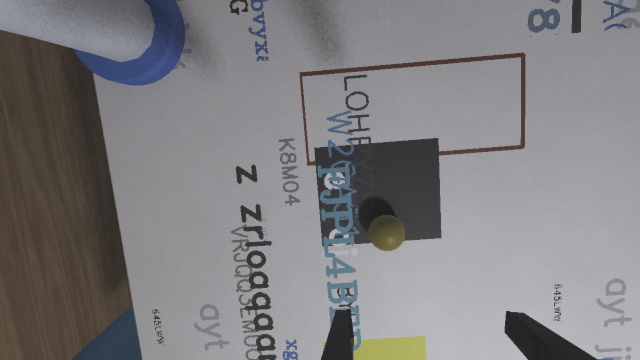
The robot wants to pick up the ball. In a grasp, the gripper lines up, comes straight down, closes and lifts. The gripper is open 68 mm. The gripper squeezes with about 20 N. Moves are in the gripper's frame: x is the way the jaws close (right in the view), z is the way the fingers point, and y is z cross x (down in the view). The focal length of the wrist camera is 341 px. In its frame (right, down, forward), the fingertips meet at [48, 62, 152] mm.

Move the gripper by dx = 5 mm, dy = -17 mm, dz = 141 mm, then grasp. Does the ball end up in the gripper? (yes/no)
no

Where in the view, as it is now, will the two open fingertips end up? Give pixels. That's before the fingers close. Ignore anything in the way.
[346, 209] and [427, 209]

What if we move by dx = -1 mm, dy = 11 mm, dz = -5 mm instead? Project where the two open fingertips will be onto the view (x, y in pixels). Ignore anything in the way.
[347, 348] and [505, 351]

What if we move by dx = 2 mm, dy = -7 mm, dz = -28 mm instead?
[361, 343] and [552, 346]

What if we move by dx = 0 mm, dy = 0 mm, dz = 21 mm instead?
[347, 295] and [483, 297]

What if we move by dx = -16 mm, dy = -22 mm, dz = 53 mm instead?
[317, 234] and [433, 235]

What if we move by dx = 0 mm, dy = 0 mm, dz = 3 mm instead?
[350, 315] and [501, 317]

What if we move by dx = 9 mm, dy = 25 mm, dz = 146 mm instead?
[350, 254] and [428, 254]

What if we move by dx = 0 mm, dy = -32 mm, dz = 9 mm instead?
[349, 244] and [498, 245]
